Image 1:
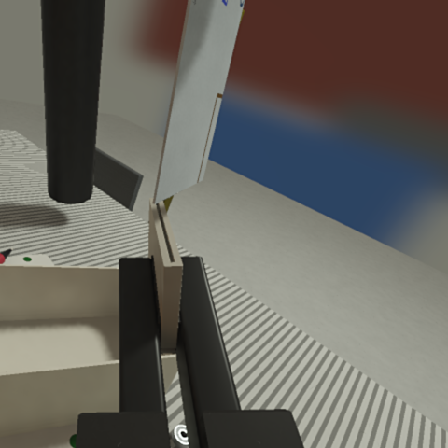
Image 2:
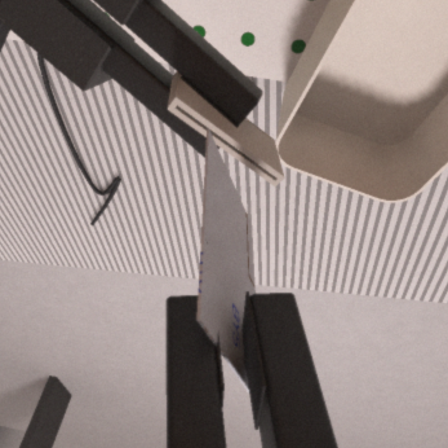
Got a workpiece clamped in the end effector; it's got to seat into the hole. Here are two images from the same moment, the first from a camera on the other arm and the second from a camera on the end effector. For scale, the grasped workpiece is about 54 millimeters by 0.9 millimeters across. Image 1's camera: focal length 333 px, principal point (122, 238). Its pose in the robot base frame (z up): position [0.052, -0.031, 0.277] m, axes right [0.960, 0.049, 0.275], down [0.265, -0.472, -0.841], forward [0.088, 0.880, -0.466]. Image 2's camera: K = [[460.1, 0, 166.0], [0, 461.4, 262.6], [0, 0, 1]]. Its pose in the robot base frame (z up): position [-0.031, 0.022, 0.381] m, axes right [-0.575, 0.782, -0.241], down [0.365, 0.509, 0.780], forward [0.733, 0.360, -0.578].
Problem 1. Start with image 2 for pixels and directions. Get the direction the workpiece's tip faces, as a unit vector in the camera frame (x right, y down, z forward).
[0.09, -0.76, 0.65]
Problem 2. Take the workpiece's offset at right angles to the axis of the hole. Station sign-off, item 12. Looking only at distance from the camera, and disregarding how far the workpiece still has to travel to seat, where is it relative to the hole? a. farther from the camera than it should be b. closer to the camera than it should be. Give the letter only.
a
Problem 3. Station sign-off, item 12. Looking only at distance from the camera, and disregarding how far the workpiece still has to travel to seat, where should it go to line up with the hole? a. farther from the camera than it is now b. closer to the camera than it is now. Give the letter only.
b
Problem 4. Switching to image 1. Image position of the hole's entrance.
(162, 225)
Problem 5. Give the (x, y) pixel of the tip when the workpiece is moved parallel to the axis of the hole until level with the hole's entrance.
(179, 216)
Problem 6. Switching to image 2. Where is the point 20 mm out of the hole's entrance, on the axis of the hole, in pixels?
(230, 167)
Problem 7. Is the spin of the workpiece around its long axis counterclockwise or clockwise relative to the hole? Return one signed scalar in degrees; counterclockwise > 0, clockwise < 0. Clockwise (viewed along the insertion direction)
-30
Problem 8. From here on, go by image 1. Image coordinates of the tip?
(181, 190)
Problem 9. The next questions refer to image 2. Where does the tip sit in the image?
(231, 181)
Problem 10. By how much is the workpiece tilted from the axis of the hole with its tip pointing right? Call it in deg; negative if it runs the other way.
3
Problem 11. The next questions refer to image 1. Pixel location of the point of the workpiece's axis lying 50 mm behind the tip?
(211, 46)
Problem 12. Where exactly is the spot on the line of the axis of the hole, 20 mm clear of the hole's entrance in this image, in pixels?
(165, 175)
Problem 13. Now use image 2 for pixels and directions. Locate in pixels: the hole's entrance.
(228, 144)
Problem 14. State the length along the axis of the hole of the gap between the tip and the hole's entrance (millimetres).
11.3 mm
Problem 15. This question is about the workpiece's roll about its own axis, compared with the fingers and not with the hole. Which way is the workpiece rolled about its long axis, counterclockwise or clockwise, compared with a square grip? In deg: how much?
counterclockwise, 23°
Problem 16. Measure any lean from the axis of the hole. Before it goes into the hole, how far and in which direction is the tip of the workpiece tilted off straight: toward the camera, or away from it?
9° toward the camera
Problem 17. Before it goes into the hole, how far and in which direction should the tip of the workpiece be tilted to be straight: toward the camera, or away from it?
9° away from the camera
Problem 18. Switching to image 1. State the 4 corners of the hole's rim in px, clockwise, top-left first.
(154, 200), (157, 200), (174, 260), (170, 260)
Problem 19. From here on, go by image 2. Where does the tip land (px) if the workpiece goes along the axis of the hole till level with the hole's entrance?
(230, 168)
